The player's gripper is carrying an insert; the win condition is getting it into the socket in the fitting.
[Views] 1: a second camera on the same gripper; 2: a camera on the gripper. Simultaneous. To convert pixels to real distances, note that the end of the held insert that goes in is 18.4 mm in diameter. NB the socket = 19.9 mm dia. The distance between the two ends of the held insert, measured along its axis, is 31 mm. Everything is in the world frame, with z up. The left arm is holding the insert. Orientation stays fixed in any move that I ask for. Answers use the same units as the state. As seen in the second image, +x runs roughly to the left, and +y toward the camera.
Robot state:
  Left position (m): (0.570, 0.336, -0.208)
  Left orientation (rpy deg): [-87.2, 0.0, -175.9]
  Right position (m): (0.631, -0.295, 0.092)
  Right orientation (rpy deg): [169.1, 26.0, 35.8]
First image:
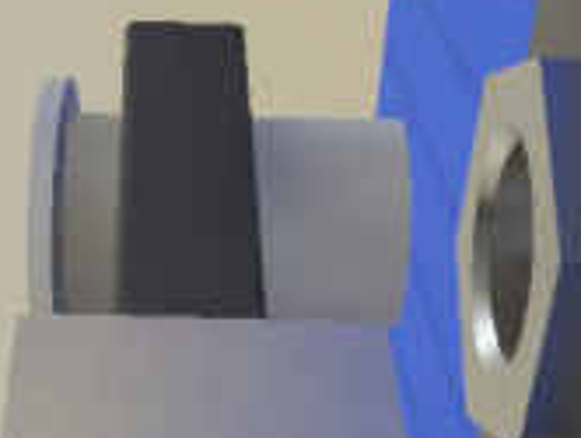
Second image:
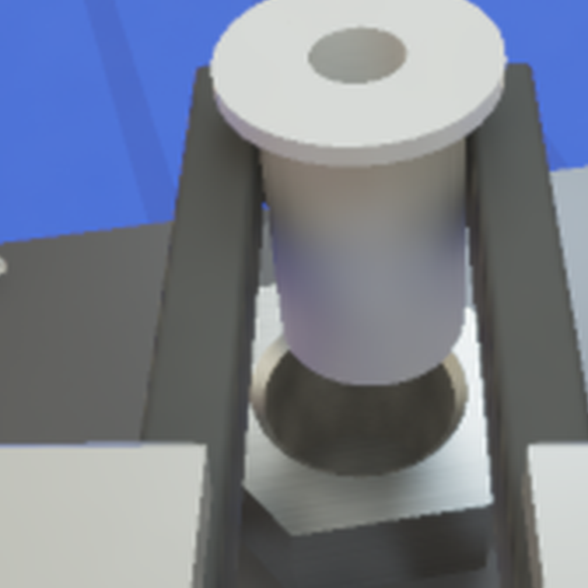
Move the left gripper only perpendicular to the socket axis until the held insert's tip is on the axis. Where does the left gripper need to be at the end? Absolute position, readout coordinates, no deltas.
(0.571, 0.337, -0.208)
